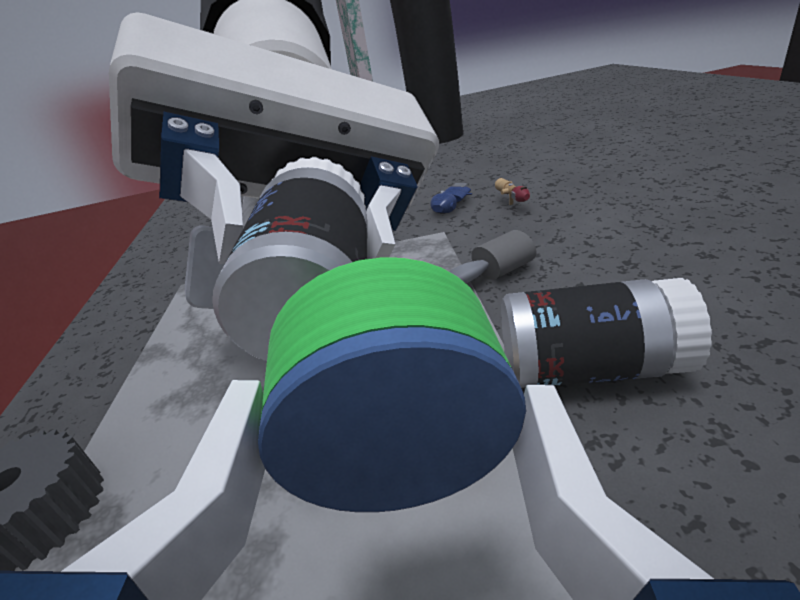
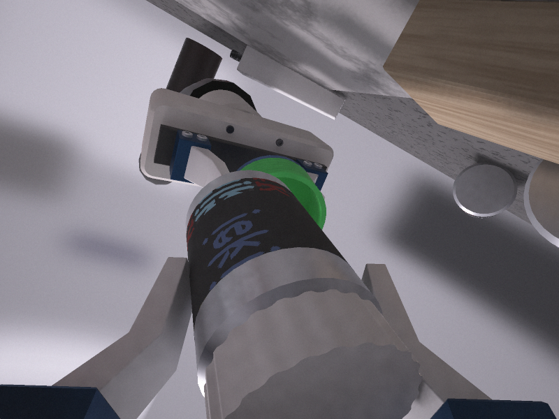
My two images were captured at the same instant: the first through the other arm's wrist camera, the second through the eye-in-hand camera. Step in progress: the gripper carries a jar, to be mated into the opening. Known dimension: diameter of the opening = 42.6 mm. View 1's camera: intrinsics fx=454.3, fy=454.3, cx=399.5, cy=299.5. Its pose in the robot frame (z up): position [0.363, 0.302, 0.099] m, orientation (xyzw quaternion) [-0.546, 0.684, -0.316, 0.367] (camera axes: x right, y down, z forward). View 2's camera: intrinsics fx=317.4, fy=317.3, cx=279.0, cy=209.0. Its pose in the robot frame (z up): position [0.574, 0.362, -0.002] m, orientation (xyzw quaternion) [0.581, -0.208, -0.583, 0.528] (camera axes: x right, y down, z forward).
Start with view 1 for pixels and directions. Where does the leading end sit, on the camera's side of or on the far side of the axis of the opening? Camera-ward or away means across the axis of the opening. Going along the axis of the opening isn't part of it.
Far side

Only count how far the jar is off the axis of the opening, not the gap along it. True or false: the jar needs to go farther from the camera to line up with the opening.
False

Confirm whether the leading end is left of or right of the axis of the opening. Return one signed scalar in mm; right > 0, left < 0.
-21.5

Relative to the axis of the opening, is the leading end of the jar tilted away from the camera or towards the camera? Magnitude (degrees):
Towards, 2.0°

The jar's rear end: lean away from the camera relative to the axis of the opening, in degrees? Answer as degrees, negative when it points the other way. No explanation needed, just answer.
2.0

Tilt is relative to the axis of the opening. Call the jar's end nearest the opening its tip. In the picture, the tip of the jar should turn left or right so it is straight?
right
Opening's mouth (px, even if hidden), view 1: [381, 350]
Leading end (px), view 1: [289, 315]
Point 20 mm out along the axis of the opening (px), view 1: [372, 295]
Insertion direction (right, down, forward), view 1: [0.15, 0.60, -0.78]
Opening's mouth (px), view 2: [277, 219]
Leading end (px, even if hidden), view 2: [243, 220]
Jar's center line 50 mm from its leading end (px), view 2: [284, 324]
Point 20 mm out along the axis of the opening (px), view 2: [286, 243]
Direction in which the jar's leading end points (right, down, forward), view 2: [-0.29, -0.45, 0.84]
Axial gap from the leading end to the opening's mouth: 26.1 mm
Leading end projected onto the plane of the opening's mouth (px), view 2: [238, 191]
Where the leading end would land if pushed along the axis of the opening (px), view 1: [284, 388]

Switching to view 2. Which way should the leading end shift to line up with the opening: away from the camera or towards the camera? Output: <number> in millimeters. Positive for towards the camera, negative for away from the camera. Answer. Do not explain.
-19.3
